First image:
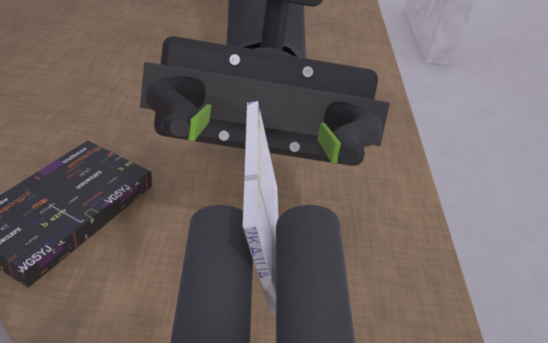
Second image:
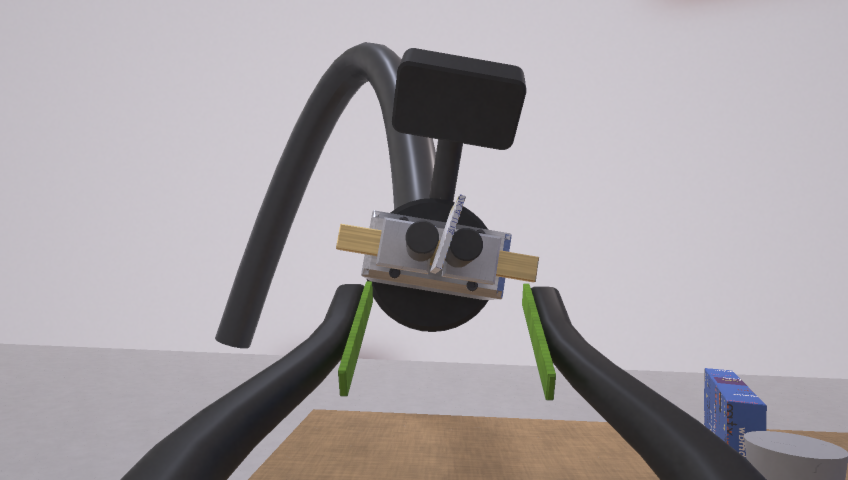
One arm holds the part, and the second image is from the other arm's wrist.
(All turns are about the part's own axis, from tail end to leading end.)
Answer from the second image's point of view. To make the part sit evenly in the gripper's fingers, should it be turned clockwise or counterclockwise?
counterclockwise

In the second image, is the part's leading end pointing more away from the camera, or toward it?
toward

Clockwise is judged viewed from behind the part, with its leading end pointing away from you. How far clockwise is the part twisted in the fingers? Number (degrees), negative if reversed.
-9
